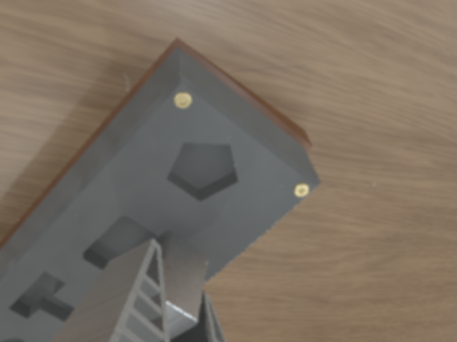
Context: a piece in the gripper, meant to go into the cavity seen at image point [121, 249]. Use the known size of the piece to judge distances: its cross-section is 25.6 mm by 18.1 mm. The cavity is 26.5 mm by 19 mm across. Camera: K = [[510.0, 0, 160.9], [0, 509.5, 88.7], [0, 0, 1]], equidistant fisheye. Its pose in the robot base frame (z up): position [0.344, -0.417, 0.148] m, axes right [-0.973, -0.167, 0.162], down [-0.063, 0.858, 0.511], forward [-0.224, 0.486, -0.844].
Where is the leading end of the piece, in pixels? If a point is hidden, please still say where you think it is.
(166, 261)

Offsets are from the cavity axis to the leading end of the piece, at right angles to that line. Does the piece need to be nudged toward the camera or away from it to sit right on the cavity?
Away from it

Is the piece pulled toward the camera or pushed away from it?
pulled

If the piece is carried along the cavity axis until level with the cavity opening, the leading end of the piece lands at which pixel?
(166, 246)

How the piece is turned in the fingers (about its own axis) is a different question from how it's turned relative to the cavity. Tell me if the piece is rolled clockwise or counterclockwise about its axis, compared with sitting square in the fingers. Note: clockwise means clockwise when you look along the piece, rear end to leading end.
counterclockwise

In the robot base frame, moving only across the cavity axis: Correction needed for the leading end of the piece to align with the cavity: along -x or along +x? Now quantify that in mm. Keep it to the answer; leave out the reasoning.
15.2 mm +x

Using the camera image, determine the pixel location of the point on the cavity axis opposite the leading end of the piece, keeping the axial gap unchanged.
(120, 263)

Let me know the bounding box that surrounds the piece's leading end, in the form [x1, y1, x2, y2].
[124, 228, 211, 290]

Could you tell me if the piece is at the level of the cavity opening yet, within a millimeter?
no

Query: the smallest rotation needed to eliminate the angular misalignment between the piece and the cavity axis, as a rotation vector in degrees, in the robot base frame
[5, -10, -2]

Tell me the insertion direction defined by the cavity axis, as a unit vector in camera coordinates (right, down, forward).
[0.00, -0.40, 0.92]

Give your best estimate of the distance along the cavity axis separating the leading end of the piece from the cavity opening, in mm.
7.5

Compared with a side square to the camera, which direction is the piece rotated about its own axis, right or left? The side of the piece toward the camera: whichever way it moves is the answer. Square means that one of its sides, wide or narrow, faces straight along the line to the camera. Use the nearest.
right

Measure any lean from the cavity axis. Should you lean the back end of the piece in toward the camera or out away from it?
toward

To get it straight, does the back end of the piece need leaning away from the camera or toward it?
Toward the camera

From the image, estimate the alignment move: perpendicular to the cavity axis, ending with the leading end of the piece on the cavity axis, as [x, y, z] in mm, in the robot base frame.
[15.2, 3.8, -2.4]

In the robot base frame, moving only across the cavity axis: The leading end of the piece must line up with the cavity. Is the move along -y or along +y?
+y

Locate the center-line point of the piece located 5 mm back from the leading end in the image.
(163, 271)
